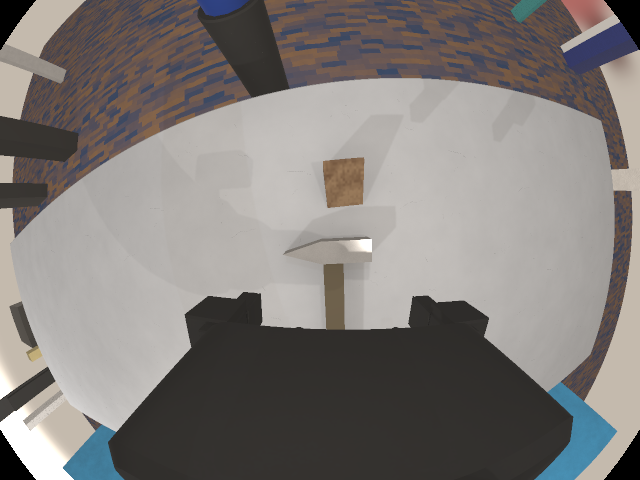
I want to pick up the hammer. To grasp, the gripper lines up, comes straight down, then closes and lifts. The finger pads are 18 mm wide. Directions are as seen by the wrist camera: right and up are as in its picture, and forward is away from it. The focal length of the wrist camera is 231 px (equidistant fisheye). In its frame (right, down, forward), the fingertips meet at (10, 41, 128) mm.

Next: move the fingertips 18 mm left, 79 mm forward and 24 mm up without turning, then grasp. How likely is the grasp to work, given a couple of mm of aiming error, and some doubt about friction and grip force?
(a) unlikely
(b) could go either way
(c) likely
a
